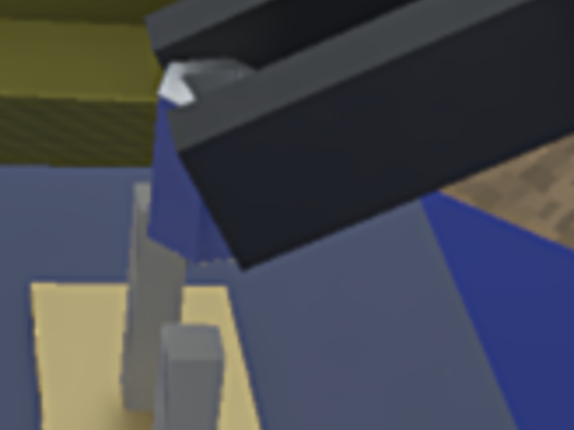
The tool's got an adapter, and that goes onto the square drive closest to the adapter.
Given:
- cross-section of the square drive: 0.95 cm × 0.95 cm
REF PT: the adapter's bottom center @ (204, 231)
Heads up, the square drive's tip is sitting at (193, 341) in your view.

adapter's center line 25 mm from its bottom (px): (218, 96)
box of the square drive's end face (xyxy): [161, 323, 226, 360]
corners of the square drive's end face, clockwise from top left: (161, 323), (218, 324), (226, 360), (168, 359)
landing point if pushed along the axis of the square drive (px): (193, 341)
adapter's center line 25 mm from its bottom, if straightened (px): (218, 96)

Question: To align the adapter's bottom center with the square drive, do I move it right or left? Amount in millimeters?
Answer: 0 mm

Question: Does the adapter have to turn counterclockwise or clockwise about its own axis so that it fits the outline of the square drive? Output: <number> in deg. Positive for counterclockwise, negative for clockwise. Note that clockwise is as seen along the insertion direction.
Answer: -13
